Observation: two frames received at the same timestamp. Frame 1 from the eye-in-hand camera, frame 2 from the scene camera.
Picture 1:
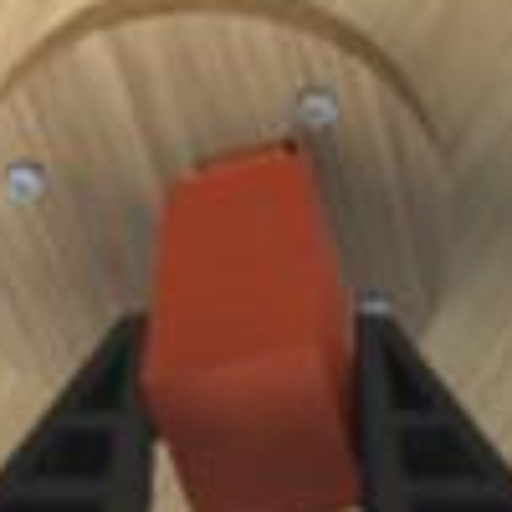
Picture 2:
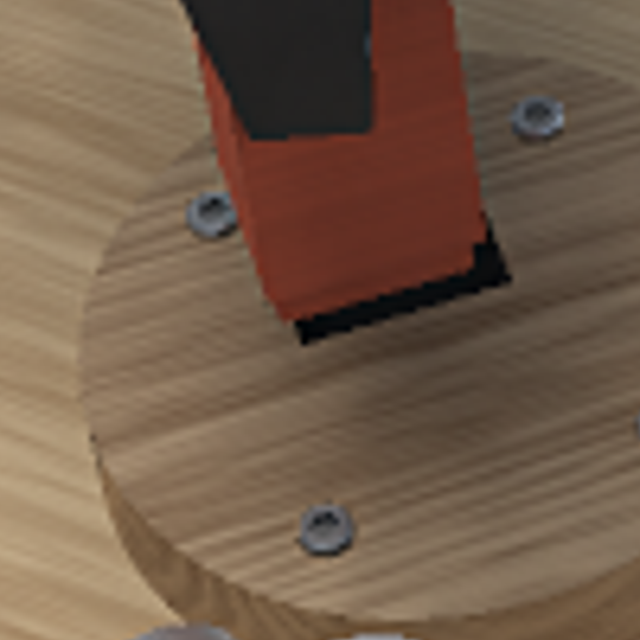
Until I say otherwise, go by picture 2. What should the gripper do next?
Shift the grasped piece 2.3 mm right. Then slide it straight in.

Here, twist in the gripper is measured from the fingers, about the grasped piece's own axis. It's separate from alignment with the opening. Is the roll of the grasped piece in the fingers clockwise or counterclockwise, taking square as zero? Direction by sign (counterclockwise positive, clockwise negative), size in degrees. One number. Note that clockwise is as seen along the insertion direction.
15.4

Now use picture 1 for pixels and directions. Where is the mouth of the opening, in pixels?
(263, 216)

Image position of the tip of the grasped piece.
(257, 210)

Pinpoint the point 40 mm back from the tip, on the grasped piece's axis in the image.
(257, 403)

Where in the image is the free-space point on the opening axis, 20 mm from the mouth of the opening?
(263, 301)

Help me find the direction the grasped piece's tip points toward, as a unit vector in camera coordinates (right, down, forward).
[0.00, -0.42, 0.91]

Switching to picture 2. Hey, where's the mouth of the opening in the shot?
(388, 261)

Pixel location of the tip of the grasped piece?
(361, 253)

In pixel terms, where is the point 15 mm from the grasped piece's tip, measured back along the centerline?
(342, 144)

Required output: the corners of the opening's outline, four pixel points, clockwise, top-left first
(263, 241), (472, 179), (513, 282), (301, 346)

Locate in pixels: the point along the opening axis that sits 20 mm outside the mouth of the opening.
(363, 116)

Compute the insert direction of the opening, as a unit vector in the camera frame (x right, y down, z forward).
[0.09, 0.73, 0.68]

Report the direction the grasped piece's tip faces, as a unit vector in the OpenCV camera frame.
[0.09, 0.73, 0.68]

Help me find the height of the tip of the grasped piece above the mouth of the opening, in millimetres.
2.4 mm

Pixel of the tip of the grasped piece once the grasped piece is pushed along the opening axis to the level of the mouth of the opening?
(364, 269)

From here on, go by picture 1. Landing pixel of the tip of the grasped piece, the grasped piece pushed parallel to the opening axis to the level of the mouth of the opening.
(257, 201)

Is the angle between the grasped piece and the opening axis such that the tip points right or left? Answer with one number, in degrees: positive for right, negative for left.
0.0
